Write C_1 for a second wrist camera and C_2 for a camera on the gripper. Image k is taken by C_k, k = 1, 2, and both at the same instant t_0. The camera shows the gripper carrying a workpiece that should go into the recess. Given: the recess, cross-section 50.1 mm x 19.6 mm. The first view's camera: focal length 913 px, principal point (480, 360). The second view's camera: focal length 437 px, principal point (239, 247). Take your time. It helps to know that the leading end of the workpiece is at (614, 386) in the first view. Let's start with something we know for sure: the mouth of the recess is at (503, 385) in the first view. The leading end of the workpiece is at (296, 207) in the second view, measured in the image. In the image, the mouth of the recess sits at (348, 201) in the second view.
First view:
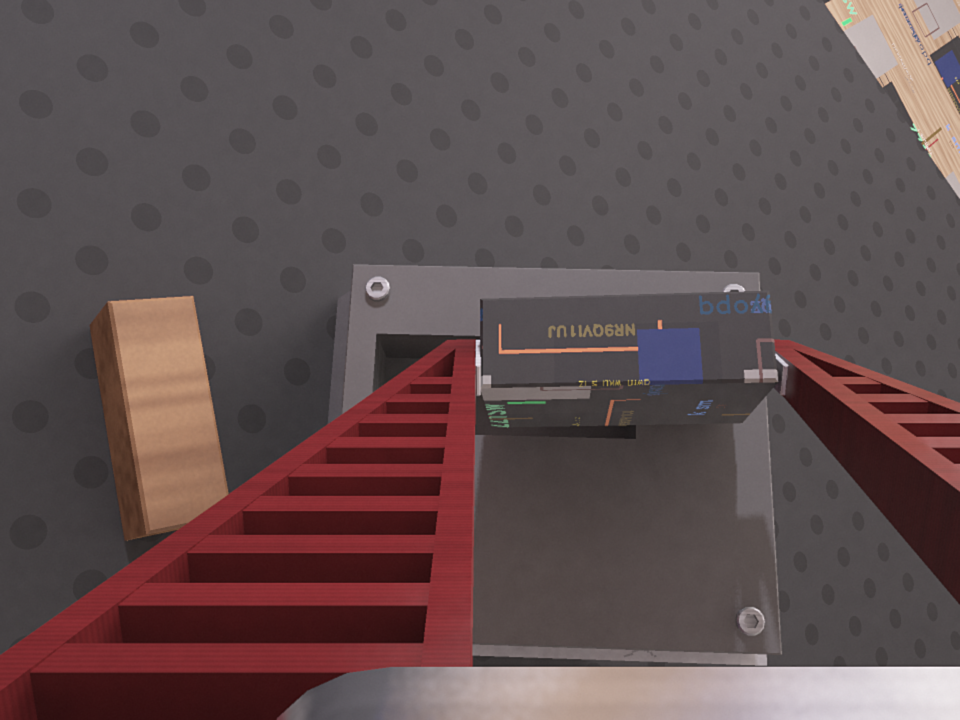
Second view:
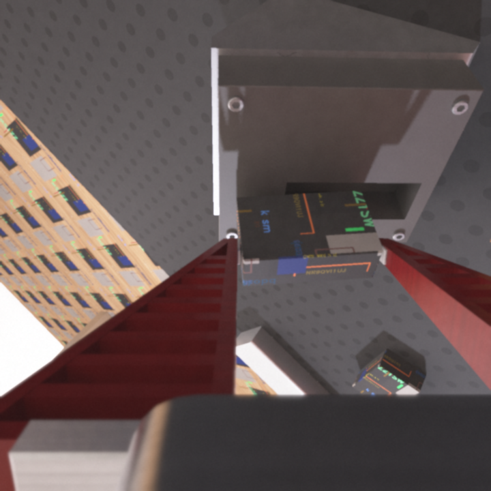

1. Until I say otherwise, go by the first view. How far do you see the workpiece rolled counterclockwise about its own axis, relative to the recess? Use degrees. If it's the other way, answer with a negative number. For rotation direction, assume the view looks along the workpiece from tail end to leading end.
2
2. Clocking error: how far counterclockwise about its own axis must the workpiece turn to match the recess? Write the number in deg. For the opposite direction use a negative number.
-2
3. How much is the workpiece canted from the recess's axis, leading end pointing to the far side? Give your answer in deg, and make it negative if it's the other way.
1
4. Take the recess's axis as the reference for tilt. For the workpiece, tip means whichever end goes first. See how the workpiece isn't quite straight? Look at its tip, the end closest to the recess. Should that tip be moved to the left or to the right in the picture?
Left
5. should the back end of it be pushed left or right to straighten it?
right
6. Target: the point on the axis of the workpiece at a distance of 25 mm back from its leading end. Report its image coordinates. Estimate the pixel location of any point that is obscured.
(623, 346)
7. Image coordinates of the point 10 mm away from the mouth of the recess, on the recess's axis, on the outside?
(503, 370)
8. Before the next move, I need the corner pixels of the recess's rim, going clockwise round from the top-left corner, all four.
(376, 333), (634, 339), (636, 439), (369, 432)
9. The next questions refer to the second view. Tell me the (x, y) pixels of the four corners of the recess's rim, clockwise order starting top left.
(286, 182), (421, 183), (404, 219), (281, 219)
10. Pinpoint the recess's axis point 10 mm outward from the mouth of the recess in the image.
(353, 221)
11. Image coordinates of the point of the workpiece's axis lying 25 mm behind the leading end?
(308, 260)
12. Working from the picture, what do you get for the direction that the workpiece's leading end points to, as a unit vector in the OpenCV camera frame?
[-0.08, -0.77, 0.63]
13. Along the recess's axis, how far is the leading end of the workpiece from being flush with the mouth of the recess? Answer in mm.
4 mm
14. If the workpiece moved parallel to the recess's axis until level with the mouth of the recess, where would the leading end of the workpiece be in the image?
(295, 199)
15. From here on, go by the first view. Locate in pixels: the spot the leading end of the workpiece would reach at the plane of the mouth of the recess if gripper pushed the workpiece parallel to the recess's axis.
(611, 392)
